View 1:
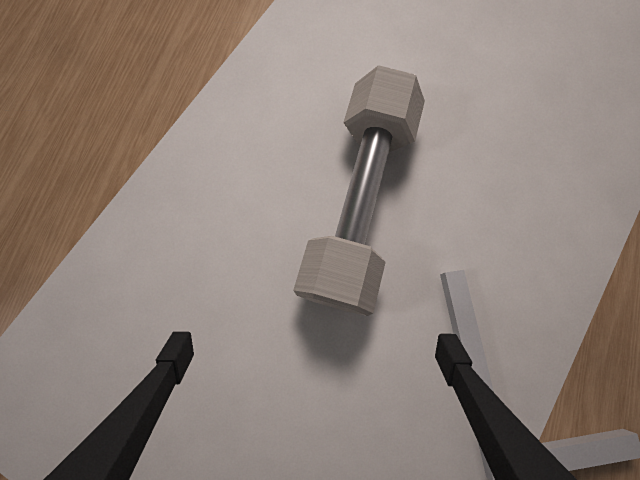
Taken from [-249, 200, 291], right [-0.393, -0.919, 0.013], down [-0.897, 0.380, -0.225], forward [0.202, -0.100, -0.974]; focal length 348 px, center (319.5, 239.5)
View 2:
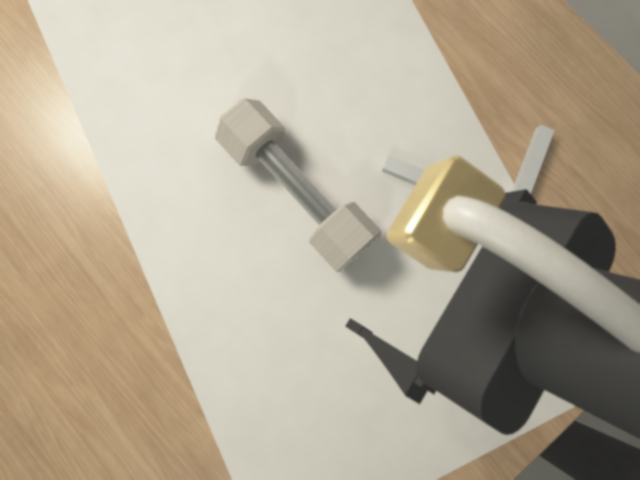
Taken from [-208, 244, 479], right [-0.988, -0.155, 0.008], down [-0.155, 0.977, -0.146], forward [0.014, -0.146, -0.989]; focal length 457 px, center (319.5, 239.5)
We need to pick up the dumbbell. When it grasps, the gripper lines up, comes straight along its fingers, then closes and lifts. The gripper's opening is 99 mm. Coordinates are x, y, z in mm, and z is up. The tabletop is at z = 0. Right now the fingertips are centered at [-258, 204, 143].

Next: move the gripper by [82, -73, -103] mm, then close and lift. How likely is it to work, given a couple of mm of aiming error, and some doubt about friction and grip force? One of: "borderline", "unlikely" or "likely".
unlikely
